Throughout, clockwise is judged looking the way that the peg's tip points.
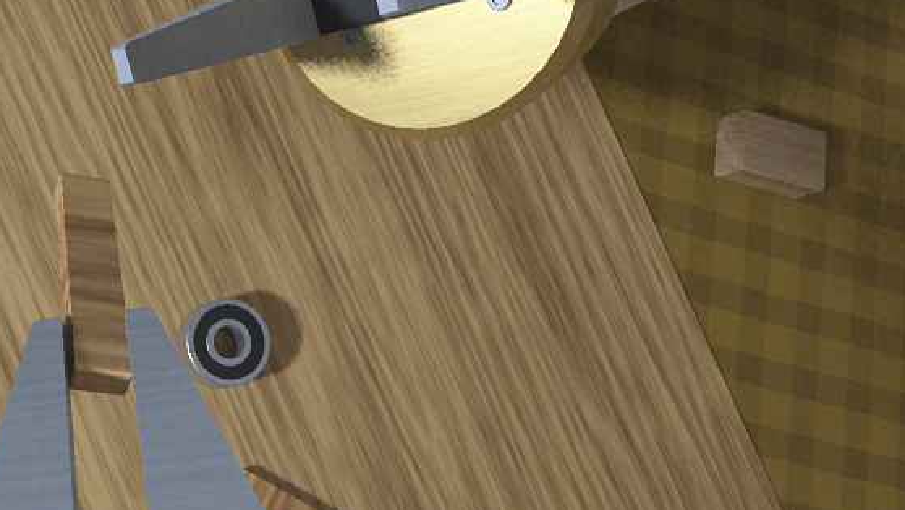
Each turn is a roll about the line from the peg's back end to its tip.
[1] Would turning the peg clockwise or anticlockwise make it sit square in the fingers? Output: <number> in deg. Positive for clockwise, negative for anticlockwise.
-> -20
